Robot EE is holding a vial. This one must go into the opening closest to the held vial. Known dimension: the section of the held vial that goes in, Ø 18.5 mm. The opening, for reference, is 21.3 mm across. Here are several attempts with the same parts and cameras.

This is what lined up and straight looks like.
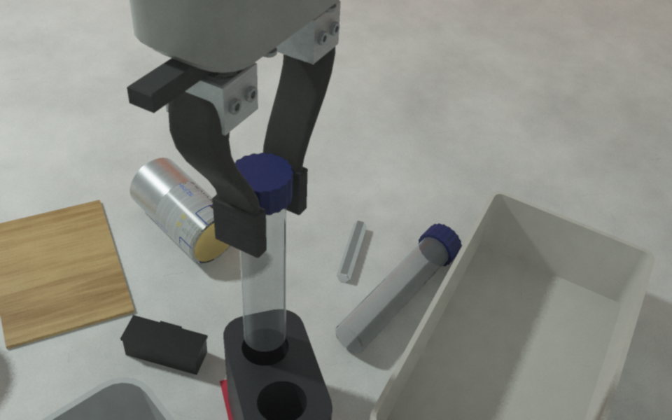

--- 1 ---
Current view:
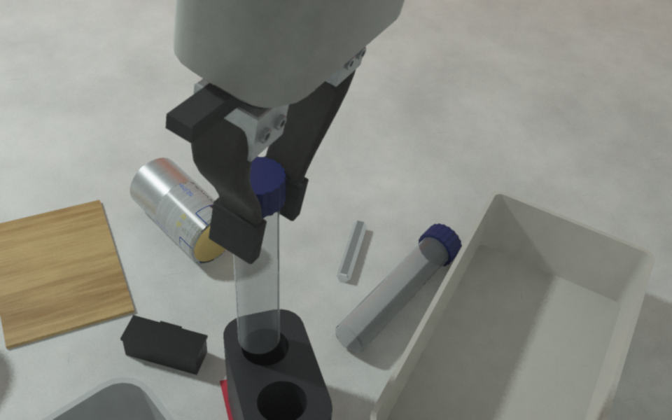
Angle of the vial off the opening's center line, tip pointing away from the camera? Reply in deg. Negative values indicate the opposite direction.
0

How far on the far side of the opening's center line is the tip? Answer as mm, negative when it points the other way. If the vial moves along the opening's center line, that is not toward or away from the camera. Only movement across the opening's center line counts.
-0.3
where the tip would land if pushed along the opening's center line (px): (259, 347)

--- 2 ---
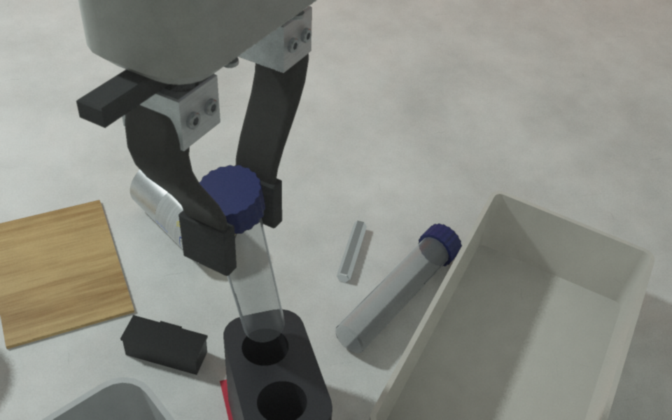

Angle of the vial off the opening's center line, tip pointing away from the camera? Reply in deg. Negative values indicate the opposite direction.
10

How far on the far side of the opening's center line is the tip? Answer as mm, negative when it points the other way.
2.9
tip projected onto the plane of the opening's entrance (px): (264, 341)
